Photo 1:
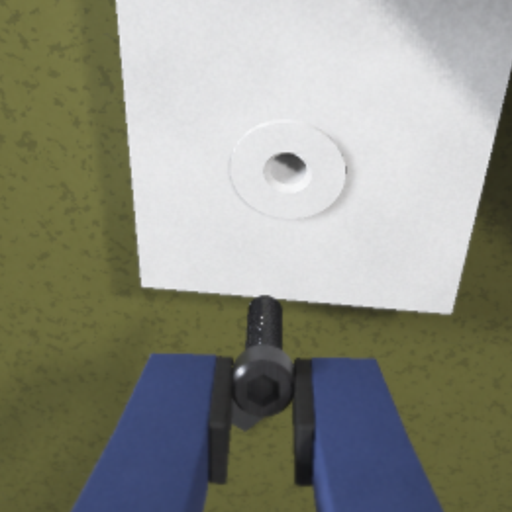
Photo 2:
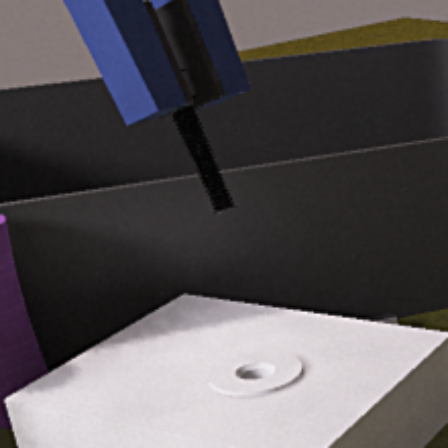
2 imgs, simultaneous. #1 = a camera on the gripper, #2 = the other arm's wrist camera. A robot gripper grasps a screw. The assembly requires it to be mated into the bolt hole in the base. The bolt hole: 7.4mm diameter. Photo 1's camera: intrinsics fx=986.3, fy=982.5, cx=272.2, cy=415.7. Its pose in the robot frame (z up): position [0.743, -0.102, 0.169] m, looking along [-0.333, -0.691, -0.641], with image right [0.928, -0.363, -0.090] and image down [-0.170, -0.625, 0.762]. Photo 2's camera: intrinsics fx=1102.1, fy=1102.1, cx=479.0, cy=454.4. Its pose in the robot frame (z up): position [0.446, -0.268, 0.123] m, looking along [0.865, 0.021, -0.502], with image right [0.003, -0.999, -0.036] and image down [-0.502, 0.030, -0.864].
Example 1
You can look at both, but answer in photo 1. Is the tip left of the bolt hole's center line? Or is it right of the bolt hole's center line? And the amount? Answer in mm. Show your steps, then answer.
Tip at (264, 310), bolt hole at (287, 172)
Gap along the axis ≈ 40.3 mm
Pushed straight in, it lands at (284, 169)
Its miss has a component of 3.6 px left
Scale that way ≈ 5.05 px/mm
Offset = 3.6 / 5.05 = 0.7 mm
Answer: left, 0.7 mm
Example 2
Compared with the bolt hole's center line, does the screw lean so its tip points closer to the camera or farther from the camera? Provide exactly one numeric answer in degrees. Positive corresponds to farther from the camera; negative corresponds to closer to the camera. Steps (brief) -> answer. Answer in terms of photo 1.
Tip at (264, 310)
30 mm back along its center line: (263, 387)
If it were straight, that would be at (246, 446)
The difference has a component of 48.7 px closer to the camera
At about 4.29 px/mm, that's 48.7 / 4.29 = 11.4 mm
Its rear end leans asin(11.4 / 30) = 22° that way, so its tip points farther from the camera
Answer: 22
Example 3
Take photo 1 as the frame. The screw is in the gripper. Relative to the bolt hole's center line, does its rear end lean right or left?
right
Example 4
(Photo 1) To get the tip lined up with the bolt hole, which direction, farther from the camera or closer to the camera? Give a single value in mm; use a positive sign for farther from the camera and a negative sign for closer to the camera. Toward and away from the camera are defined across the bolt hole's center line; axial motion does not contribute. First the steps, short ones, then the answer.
Photo 1: tip at (264, 310), bolt hole at (287, 172)
Photo 2: tip at (226, 211), bolt hole at (255, 371)
Let g be the gap along the axis, d the offset away from photo 1's camera, and s the offset to the right in photo 1
s ≈ -0.7 mm
In photo 1 it looks 23.3 mm out along the axis: 0.59 g + 0.81 d = 23.3
In photo 2 it looks 36.6 mm out along the axis: 0.91 g - 0.28 d + 0.32 s = 36.6
Solving: g = 40.3 mm, d = -0.6 mm
Answer: 0.6
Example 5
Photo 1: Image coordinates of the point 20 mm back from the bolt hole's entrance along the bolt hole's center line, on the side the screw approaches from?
(278, 237)
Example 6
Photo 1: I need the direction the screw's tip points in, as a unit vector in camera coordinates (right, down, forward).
[0.00, -0.47, 0.88]
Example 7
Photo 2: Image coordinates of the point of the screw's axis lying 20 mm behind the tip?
(188, 124)
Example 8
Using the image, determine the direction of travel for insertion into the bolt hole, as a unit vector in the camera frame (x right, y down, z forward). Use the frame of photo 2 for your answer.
[0.04, 0.86, 0.50]
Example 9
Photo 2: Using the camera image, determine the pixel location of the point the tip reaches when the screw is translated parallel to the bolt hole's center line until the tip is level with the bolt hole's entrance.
(251, 371)
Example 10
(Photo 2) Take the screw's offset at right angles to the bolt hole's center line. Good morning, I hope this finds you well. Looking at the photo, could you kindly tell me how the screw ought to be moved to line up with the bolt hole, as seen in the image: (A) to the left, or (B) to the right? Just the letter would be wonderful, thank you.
B
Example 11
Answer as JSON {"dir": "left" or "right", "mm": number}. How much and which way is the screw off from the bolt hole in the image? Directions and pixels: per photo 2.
{"dir": "left", "mm": 1.0}
